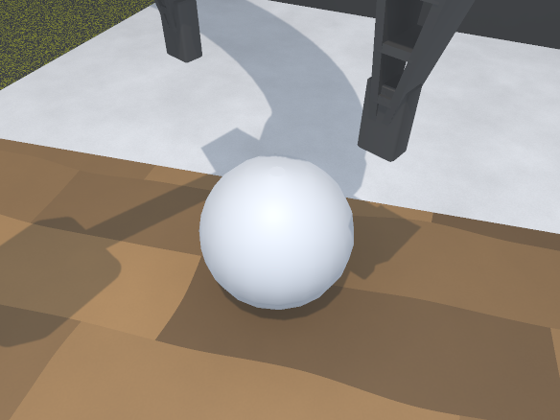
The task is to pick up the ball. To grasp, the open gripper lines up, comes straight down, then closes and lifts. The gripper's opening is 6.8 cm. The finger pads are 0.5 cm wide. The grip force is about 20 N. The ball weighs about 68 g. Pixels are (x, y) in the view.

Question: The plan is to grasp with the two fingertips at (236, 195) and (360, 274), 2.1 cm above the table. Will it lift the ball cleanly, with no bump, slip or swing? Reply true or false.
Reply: true
